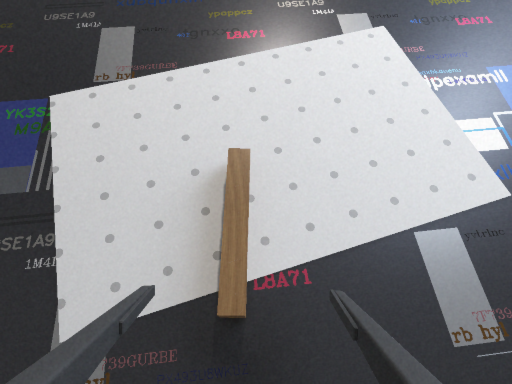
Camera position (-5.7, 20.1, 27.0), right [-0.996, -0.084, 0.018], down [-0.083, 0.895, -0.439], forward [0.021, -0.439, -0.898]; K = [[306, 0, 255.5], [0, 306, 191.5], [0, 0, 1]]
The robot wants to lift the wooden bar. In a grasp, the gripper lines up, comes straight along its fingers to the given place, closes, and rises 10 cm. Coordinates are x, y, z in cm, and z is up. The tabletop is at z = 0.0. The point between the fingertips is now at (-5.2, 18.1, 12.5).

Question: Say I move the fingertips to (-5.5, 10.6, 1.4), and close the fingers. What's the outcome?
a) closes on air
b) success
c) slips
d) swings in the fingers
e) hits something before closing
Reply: b
